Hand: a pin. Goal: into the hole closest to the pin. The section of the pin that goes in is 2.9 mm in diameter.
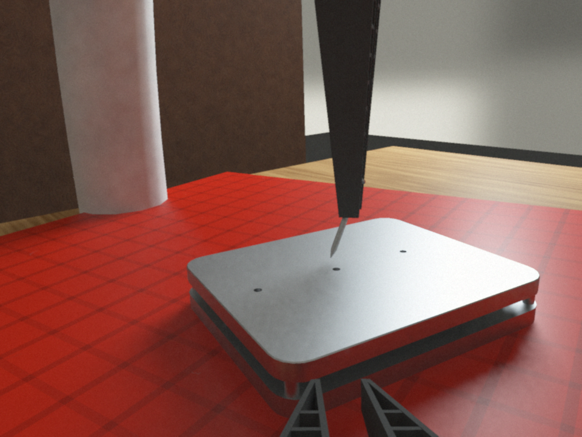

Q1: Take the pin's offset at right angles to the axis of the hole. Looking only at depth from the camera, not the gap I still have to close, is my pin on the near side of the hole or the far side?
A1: It's on the far side.

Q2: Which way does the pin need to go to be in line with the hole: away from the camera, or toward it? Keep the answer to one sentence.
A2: It needs to go toward the camera.

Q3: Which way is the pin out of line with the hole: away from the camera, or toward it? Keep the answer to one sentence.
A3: It is out of line away from the camera.

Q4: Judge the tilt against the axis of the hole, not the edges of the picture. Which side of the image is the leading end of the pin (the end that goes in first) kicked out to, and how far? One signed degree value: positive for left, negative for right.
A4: 21°

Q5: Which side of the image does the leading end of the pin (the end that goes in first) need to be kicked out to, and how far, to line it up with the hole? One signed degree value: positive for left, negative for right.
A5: -21°

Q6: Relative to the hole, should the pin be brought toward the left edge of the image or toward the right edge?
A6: It should be brought toward the right edge.

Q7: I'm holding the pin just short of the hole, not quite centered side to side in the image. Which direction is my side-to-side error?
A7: Leftward.

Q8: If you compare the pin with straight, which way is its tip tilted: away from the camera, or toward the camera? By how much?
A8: Toward the camera, 29 degrees
